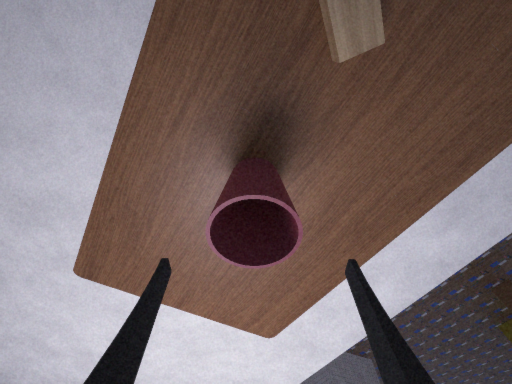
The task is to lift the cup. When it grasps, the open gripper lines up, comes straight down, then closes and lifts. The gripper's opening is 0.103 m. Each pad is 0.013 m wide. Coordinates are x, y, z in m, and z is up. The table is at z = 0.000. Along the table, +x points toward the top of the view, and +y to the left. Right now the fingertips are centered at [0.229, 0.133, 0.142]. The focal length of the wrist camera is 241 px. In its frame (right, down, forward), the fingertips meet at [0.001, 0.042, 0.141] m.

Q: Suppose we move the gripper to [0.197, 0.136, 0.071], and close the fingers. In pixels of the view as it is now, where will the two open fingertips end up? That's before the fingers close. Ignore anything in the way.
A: [197, 227] and [311, 227]

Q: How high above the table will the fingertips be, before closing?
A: 0.071 m

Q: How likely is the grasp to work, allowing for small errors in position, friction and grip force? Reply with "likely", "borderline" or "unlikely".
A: likely

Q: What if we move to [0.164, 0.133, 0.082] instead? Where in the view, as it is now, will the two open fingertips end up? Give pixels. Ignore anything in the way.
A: [202, 261] and [312, 262]

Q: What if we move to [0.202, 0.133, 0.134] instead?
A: [180, 282] and [335, 283]
